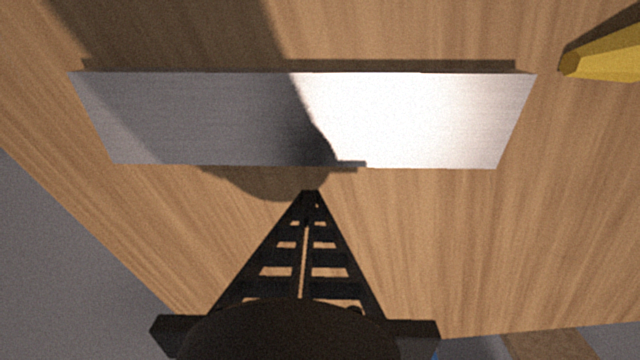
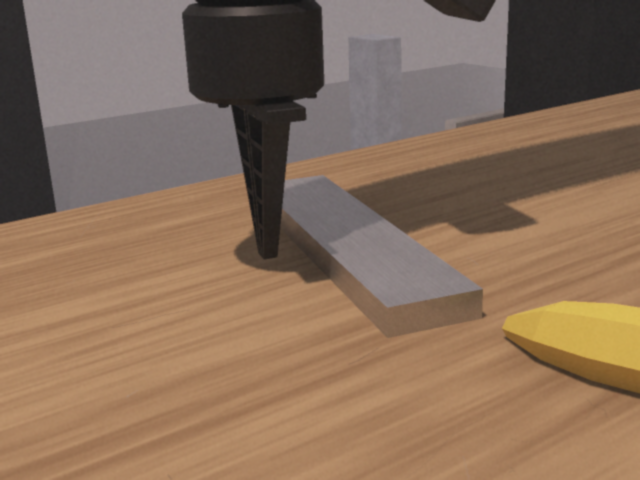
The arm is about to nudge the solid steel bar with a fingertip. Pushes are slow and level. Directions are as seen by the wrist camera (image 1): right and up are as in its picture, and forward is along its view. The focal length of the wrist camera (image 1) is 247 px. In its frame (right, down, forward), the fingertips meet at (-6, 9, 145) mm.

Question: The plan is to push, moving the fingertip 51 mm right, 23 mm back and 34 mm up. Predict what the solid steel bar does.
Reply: It slides, and turns counterclockwise by about 10° (seen from above).
